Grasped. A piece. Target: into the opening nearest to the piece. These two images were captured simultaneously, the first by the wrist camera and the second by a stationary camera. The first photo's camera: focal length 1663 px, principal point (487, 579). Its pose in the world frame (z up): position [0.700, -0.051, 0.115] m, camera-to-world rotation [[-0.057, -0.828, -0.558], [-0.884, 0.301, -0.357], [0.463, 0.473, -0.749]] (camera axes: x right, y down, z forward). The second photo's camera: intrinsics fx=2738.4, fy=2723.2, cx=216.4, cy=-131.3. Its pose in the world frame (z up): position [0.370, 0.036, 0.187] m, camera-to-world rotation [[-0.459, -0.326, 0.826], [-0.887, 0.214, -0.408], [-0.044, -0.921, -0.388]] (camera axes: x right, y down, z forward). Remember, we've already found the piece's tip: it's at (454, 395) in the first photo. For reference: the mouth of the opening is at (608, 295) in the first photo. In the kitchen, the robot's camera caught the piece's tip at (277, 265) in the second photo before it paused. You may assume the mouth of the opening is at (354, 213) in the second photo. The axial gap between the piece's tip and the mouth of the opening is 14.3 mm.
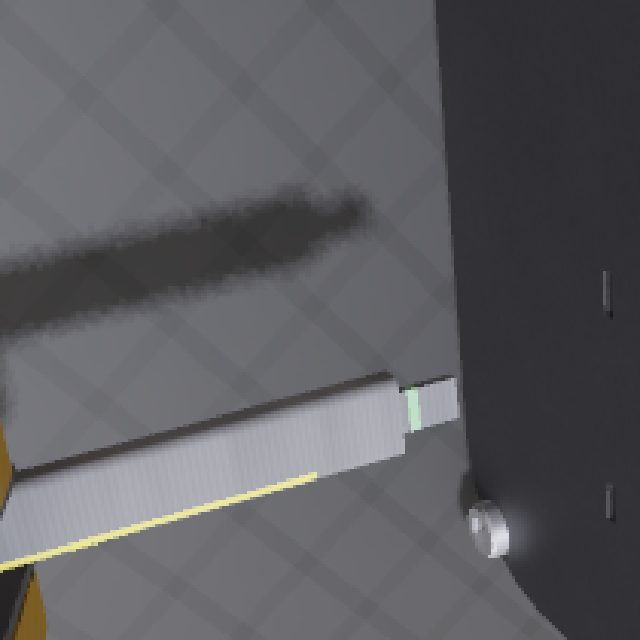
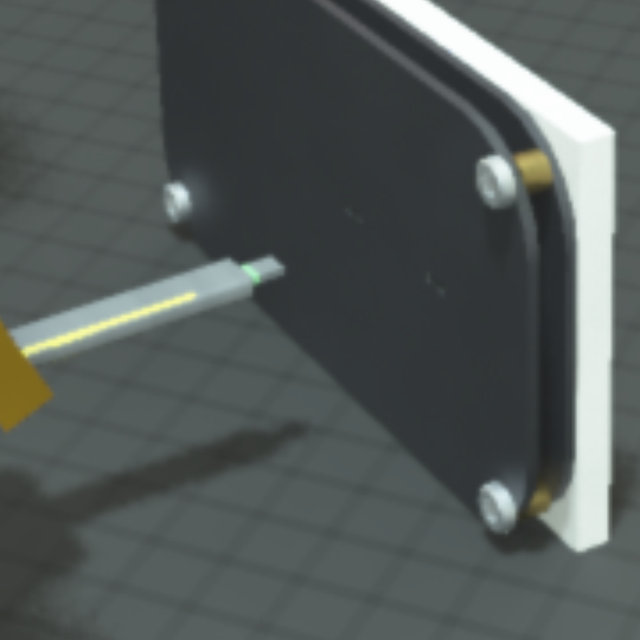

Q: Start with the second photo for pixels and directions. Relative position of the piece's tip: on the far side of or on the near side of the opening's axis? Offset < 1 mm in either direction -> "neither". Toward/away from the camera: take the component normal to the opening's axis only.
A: Near side

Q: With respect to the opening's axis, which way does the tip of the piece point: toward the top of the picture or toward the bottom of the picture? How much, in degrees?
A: Up, 1°

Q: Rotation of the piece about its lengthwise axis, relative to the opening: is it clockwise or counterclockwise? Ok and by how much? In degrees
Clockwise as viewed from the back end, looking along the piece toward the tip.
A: Hard to tell from this view: somewhere between 18° clockwise and 13° counterclockwise. I'd look again from closer, or from another side.
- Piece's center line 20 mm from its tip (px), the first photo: (222, 461)
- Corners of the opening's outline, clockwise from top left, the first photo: (603, 271), (611, 276), (612, 318), (604, 313)
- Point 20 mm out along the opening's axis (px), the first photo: (388, 356)
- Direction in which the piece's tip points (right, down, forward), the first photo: [0.89, -0.29, 0.34]
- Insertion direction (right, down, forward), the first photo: [0.88, -0.30, 0.36]
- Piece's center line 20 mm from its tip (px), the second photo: (135, 311)
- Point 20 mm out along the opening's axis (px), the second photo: (218, 254)
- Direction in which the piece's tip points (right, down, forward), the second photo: [0.89, -0.23, 0.40]
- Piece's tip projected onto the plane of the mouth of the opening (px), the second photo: (375, 235)
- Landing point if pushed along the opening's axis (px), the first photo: (605, 351)

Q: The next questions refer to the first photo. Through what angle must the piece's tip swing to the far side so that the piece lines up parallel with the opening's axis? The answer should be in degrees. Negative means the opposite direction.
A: 1
